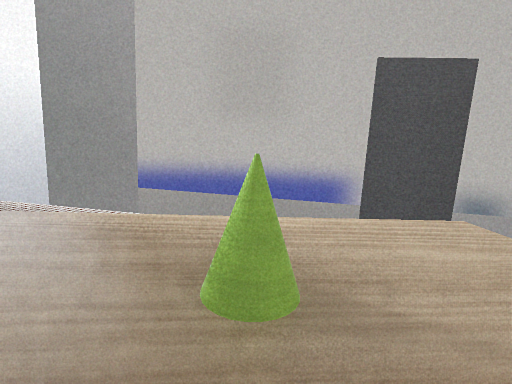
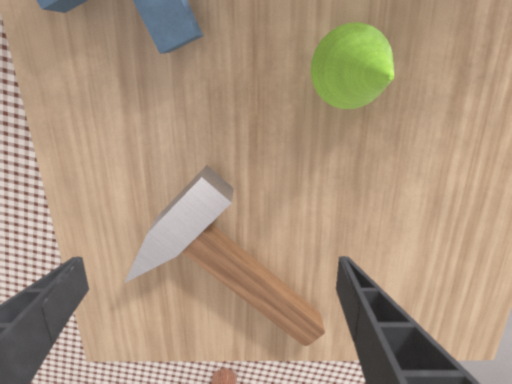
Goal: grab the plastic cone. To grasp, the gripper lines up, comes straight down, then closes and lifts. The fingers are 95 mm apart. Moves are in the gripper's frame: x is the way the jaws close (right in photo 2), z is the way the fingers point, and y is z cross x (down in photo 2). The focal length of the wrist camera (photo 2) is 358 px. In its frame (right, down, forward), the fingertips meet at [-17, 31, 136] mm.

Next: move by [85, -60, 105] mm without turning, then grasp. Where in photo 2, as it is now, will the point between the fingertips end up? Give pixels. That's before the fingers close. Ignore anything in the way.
[371, 81]

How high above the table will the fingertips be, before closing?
61 mm

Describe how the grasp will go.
It's held firmly, and lifts cleanly.

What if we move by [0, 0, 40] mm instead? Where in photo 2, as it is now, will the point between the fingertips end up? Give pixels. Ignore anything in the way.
[221, 223]

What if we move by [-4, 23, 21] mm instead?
[210, 288]

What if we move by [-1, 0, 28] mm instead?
[217, 236]

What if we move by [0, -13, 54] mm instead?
[222, 188]
